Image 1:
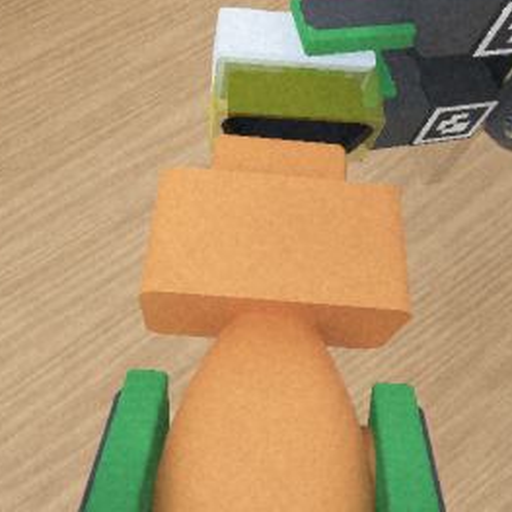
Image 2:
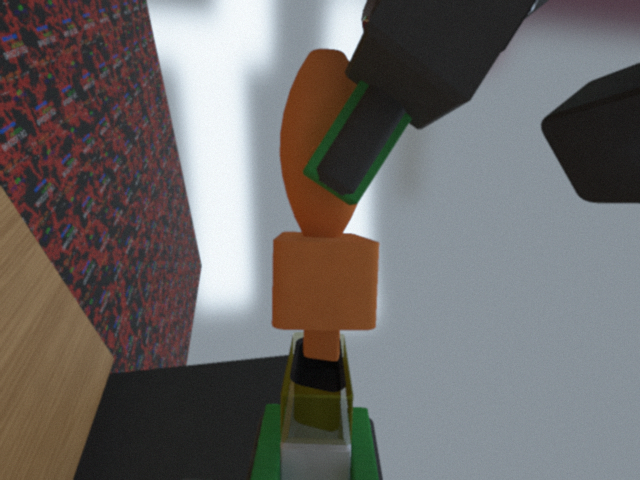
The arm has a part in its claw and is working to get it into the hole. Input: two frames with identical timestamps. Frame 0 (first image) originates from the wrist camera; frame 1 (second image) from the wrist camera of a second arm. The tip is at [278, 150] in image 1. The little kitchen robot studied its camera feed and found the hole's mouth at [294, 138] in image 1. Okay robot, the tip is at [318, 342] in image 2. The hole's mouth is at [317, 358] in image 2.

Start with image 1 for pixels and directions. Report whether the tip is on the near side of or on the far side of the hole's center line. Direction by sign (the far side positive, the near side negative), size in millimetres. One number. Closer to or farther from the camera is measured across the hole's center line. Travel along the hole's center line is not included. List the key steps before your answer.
Image 1: tip at [278, 150], hole at [294, 138]
Image 2: tip at [318, 342], hole at [317, 358]
Let g be the gap along the axis, d the offset away from image 1's camera, and s the offset to the right in image 1
s ≈ -2.9 mm
In image 1 it looks 2.0 mm out along the axis: 0.87 g + 0.49 d + 0.01 s = 2.0
In image 2 it looks 0.1 mm across the axis (right is positive): -0.98 d + 0.2 s = 0.1
Solving: g = 2.7 mm, d = -0.7 mm
So: -0.7

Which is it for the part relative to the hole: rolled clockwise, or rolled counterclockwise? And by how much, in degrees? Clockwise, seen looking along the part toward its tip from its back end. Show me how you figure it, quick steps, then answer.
Across its tip, its midline runs from [219, 145] to [337, 156]
Matched to the hole, that would run from [219, 143] to [336, 157]
So it's rolled about 4° counterclockwise
So: counterclockwise, 4 degrees

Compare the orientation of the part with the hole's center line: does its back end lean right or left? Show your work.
Tip at [278, 150]
30 mm back along its center line: [269, 341]
If it were straight, that would be at [285, 342]
The difference has a component of 16.0 px left
At about 7.17 px/mm, that's 16.0 / 7.17 = 2.2 mm
Its back end leans asin(2.2 / 30) = 4° that way, so its tip points right
So: left
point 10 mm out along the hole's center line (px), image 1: [298, 191]
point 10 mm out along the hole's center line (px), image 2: [318, 320]
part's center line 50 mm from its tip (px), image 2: [324, 145]
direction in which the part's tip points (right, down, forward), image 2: [-0.02, 1.00, 0.07]
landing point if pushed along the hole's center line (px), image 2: [318, 351]
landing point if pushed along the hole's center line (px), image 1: [278, 137]
